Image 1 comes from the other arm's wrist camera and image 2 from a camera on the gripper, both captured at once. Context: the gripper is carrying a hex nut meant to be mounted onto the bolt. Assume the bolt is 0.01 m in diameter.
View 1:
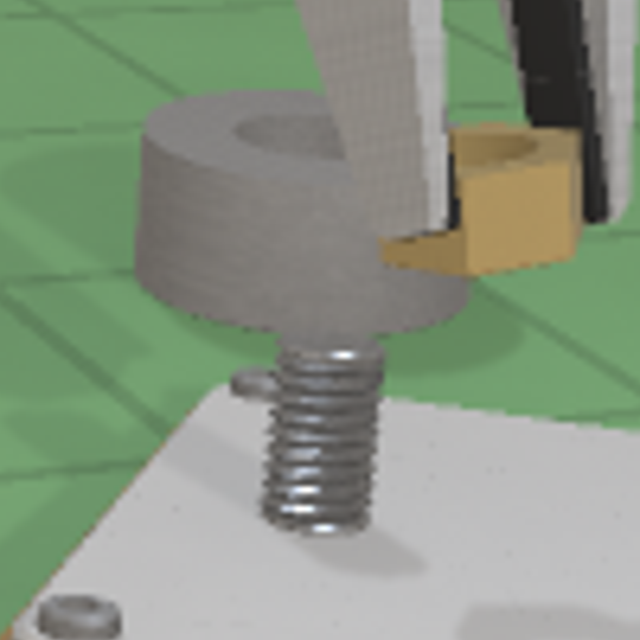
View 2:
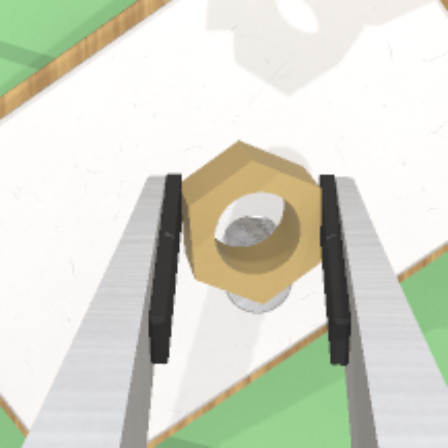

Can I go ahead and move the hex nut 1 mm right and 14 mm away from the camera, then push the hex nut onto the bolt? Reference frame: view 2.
No. Tilt the hex nut's back end 9° left and 6° towards the camera, pivoting on its leading end. Then make that move, and slide it straight on.
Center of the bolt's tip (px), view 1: [332, 342]
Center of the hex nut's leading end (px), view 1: [483, 247]
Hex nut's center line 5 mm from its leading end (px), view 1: [479, 190]
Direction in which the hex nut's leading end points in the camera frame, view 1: [0.08, 0.95, 0.29]
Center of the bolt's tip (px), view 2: [258, 281]
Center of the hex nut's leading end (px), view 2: [243, 208]
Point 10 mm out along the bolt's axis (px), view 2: [261, 308]
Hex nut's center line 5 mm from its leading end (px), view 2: [252, 223]
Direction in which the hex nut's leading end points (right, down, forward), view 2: [-0.19, -0.21, 0.96]
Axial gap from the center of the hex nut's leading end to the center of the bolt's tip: 11 mm
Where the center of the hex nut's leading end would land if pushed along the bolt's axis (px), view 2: [240, 185]
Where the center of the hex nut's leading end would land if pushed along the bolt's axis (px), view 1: [469, 377]
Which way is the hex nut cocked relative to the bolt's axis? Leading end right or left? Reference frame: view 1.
Right
